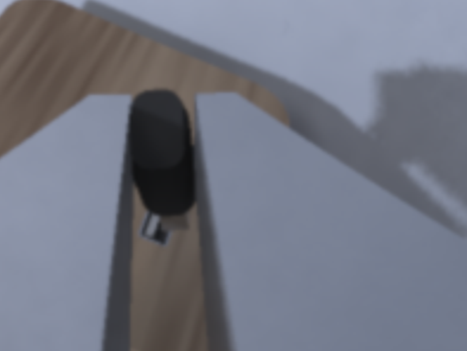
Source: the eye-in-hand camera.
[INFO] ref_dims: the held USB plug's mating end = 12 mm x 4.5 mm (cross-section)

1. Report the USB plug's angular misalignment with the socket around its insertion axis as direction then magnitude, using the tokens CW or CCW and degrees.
CCW 19
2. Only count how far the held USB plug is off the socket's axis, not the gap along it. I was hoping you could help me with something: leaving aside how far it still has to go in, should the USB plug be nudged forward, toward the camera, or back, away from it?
back
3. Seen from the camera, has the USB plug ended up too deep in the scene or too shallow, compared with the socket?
Too shallow
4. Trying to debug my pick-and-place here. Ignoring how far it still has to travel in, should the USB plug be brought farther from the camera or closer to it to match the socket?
Farther
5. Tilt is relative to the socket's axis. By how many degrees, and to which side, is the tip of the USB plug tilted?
13° to the right
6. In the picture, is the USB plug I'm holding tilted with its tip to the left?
No
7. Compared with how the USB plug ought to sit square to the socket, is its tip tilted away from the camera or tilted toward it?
Away from the camera
